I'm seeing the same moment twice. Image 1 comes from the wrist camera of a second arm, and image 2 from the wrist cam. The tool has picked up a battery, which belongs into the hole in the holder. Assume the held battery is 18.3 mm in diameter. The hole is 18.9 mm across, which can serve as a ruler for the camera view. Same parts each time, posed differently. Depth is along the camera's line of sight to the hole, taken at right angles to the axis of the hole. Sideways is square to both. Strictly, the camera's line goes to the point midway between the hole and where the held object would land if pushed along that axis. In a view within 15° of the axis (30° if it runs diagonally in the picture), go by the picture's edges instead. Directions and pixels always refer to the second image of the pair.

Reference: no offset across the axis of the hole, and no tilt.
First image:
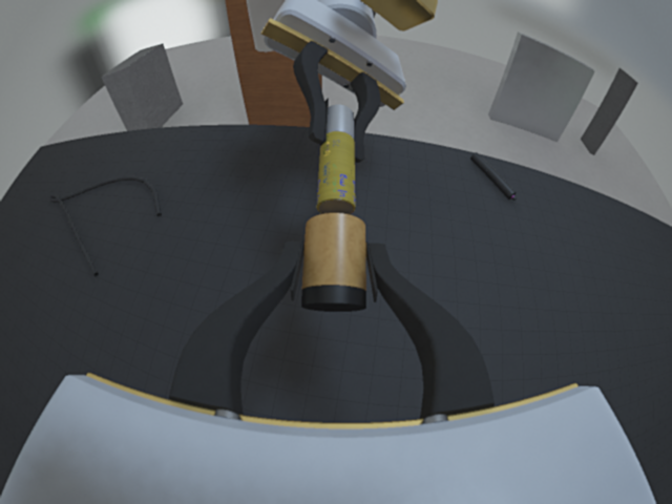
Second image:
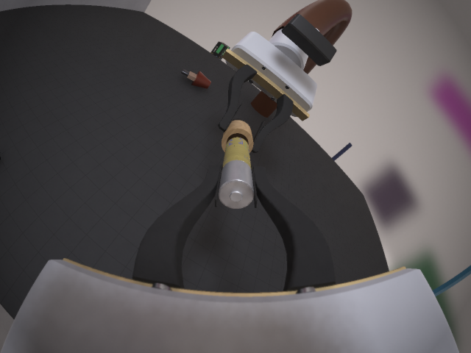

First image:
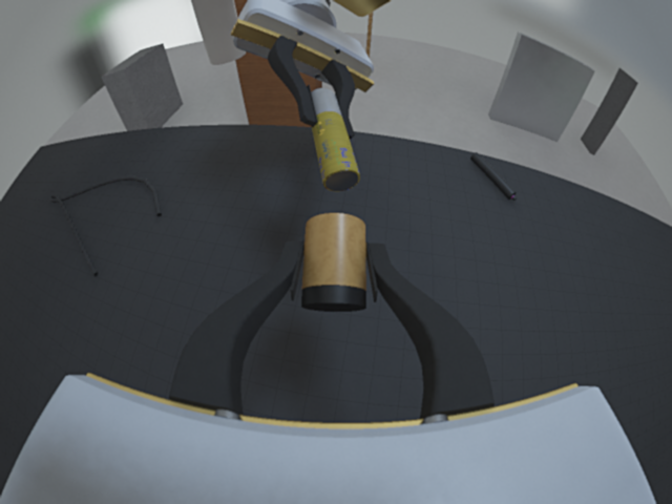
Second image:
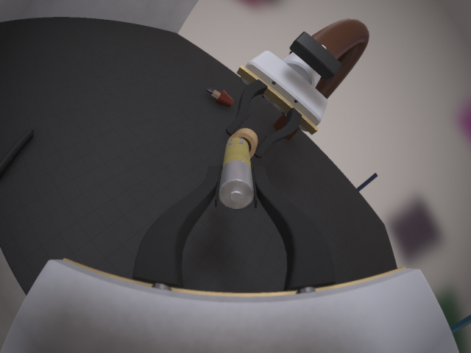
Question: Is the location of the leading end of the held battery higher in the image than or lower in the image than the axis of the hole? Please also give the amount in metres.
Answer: 0.005 m higher
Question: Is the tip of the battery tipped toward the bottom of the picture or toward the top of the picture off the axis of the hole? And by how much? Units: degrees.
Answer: 7.9 deg up
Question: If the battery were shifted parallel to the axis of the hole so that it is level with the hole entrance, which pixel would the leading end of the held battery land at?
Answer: [241, 142]
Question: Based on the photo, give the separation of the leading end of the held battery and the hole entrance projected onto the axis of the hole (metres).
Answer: 0.023

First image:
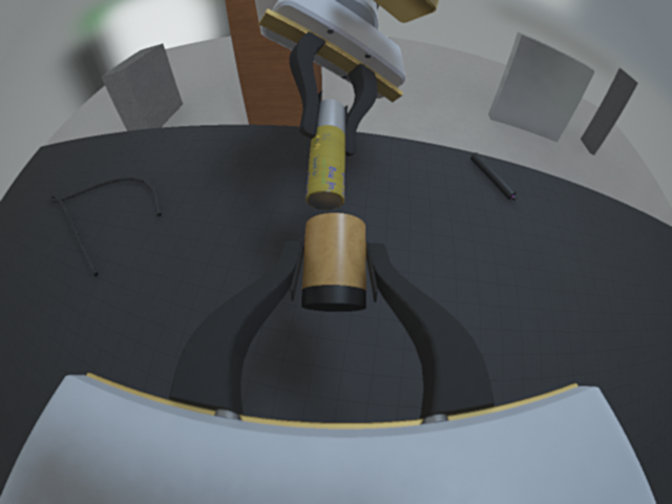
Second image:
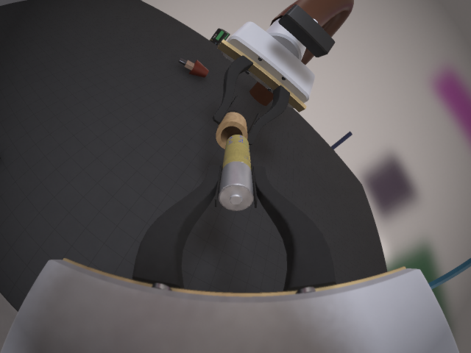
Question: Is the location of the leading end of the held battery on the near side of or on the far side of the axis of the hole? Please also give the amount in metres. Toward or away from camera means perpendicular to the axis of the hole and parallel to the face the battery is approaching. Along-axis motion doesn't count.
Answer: 0.002 m to the far side
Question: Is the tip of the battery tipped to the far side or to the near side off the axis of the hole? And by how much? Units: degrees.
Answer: 0.0 deg
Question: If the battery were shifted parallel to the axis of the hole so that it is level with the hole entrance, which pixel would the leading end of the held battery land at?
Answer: [237, 138]
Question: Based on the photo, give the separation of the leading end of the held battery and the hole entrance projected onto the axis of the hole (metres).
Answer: 0.013

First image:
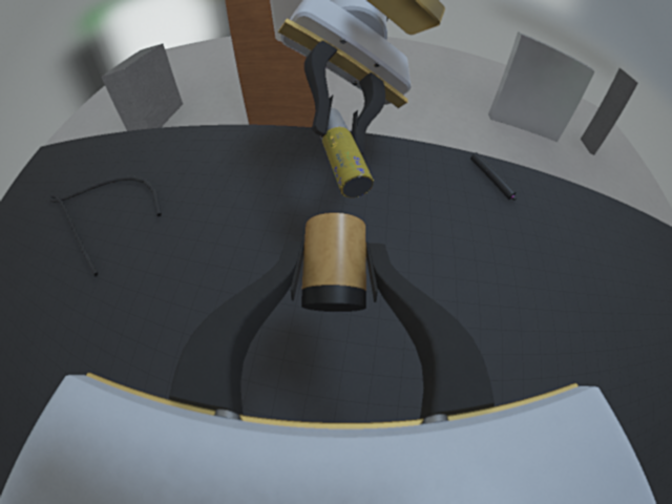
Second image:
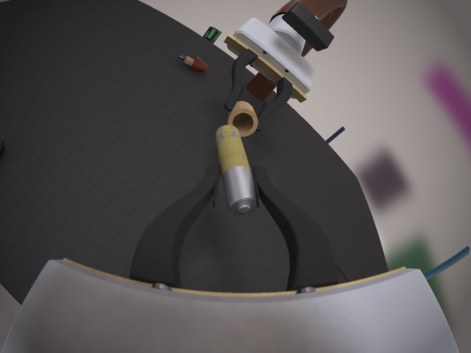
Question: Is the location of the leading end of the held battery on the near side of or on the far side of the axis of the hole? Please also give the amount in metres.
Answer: 0.001 m to the near side
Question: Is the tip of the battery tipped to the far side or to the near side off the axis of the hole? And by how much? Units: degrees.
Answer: 16.3 deg to the near side
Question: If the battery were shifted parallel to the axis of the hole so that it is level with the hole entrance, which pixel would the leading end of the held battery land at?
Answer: [227, 122]
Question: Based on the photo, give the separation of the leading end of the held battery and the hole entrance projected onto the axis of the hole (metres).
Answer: 0.027

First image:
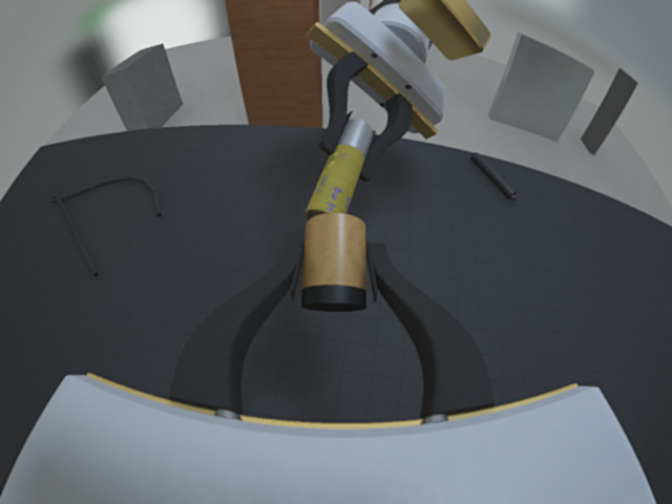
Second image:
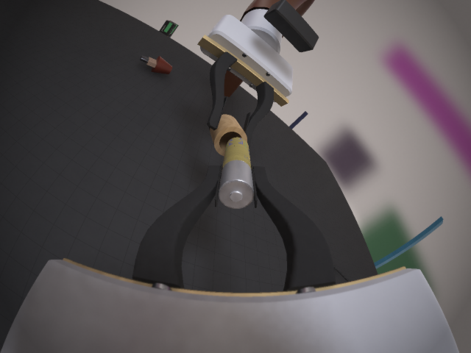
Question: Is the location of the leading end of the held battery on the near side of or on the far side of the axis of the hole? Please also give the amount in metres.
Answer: 0.005 m to the far side
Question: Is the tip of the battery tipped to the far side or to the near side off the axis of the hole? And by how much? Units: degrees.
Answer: 12.8 deg to the far side
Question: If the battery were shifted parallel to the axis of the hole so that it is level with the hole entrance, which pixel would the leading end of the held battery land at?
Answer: [236, 146]
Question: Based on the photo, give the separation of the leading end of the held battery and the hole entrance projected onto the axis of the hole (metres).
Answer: 0.003
